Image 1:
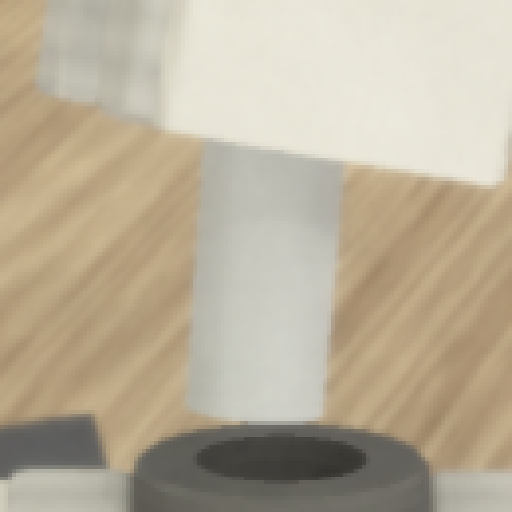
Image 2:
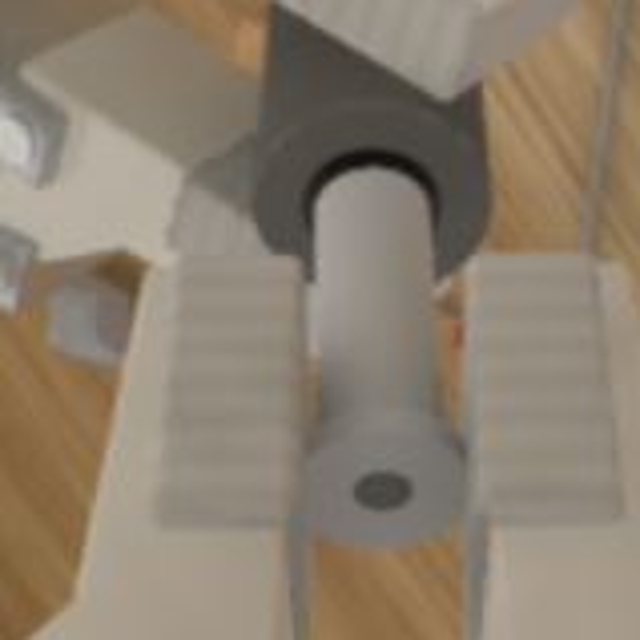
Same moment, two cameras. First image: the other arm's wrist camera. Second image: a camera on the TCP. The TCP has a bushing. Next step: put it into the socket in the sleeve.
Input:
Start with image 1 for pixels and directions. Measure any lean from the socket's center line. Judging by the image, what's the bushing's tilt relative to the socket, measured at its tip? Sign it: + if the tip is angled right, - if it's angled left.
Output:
-4.4°
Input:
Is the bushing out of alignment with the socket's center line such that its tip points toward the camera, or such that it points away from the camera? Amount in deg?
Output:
Toward, 2.9°
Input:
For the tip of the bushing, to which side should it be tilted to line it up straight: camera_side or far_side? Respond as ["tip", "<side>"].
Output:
["tip", "far_side"]
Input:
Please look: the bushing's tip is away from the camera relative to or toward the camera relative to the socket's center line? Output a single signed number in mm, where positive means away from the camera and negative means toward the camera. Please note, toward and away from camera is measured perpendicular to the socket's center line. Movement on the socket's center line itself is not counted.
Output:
-0.5
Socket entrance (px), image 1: [281, 457]
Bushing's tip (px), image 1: [254, 409]
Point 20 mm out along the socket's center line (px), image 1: [282, 121]
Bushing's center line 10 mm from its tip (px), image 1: [267, 241]
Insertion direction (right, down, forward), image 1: [0.00, 0.95, 0.31]
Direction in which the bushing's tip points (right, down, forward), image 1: [-0.07, 0.96, 0.27]
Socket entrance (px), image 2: [371, 207]
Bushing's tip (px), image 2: [372, 213]
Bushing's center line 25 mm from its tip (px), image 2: [382, 475]
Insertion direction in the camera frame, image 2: [0.01, -0.62, 0.78]
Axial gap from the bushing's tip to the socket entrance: 3.2 mm
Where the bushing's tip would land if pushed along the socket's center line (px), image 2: [372, 188]
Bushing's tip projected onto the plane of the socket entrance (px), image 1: [254, 459]
